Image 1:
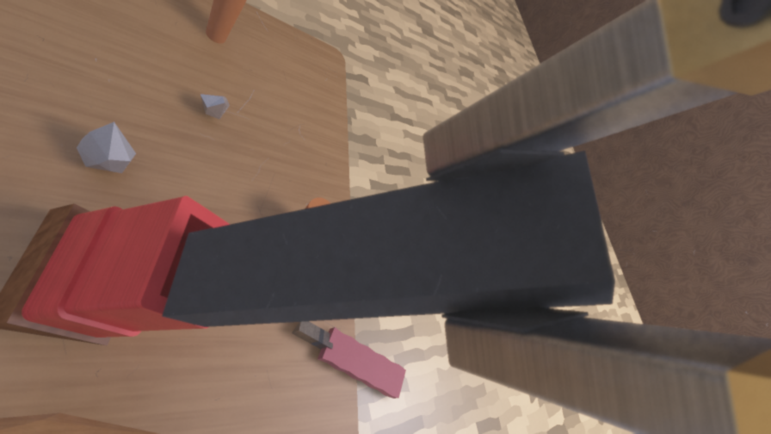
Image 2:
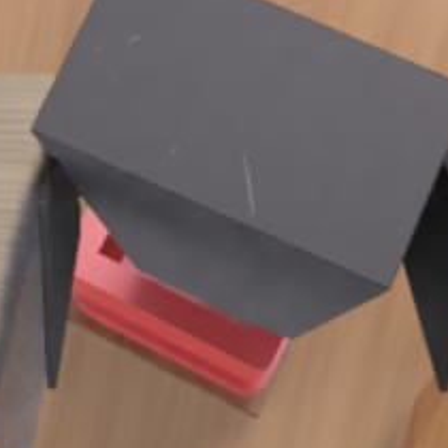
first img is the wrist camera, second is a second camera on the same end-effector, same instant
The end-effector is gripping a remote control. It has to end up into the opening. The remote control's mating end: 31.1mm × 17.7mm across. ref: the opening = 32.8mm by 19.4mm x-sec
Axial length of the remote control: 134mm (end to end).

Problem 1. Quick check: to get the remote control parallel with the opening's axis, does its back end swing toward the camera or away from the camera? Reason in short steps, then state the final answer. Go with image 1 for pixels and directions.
If it were straight, the remote control would be seen about 42° from end-on
It's seen about 38° from end-on
Its back end leans 42 - 38 = 4° toward the camera, so its tip points away from the camera
So: away

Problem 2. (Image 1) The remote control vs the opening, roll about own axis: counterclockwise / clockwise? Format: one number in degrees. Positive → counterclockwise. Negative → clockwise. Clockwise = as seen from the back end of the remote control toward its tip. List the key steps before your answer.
Across its tip, its midline runs from (183, 322) to (207, 241)
Matched to the opening, that would run from (182, 321) to (209, 242)
So it's rolled about 3° counterclockwise
So: 3

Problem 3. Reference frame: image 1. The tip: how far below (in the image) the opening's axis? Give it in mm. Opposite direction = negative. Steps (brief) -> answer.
Tip at (196, 279), opening at (196, 262)
Gap along the axis ≈ 3.1 mm
Pushed straight in, it lands at (190, 280)
Its miss has a component of 17.6 px down in the image
Scale that way ≈ 2.63 px/mm
Offset = 17.6 / 2.63 = 6.7 mm
So: 6.7

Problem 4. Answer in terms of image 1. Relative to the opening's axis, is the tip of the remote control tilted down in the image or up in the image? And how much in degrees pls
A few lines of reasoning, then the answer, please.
Tip at (196, 279)
50 mm back along its center line: (304, 265)
If it were straight, that would be at (309, 268)
The difference has a component of 3.2 px up in the image
At about 3.11 px/mm, that's 3.2 / 3.11 = 1.0 mm
Its back end leans asin(1.0 / 50) = 1° that way, so its tip points down in the image
So: down, 1 degree

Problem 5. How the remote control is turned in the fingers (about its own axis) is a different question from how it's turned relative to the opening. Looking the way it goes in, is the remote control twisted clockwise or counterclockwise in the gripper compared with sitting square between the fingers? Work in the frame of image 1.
It's twisted clockwise in the gripper.

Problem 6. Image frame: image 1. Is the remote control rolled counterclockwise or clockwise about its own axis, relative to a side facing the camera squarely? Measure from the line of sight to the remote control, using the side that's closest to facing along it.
clockwise

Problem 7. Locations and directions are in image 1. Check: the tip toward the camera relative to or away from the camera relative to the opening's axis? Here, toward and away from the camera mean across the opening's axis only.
toward
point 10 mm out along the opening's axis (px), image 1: (216, 259)
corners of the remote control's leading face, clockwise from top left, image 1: (188, 232), (224, 250), (204, 327), (161, 316)
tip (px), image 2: (233, 262)
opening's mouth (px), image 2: (197, 246)
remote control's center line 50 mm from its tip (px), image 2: (237, 230)
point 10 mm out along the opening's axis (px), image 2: (197, 237)
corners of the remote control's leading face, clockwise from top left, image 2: (177, 185), (328, 252), (291, 340), (138, 271)
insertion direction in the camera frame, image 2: [-0.01, 0.29, 0.96]
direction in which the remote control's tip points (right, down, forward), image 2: [0.01, 0.23, 0.97]
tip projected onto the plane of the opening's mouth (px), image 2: (233, 264)
